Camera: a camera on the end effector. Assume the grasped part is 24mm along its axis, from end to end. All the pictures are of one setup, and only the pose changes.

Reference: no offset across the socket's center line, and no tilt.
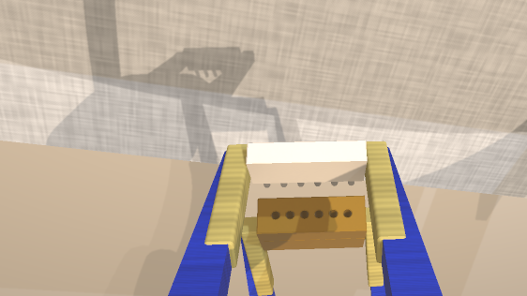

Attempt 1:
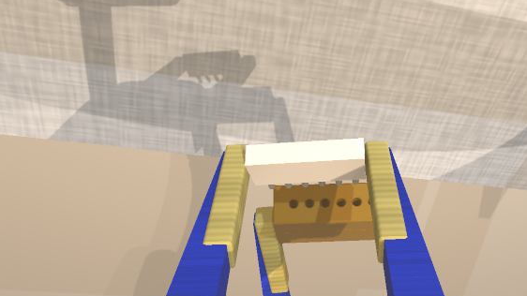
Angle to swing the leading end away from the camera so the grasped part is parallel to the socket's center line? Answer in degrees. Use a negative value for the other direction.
0
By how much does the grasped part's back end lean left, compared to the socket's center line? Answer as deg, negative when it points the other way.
5
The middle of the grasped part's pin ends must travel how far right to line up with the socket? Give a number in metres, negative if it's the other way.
0.0060
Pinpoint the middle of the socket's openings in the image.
(333, 202)

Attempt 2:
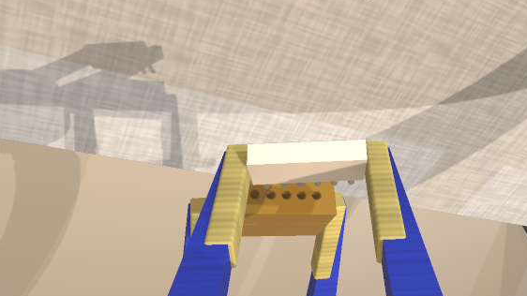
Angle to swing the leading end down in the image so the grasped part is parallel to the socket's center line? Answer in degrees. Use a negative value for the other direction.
3
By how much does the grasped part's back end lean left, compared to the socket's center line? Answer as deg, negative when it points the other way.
17
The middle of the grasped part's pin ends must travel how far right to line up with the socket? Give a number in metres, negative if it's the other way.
-0.0064
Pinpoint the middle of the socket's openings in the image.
(278, 194)
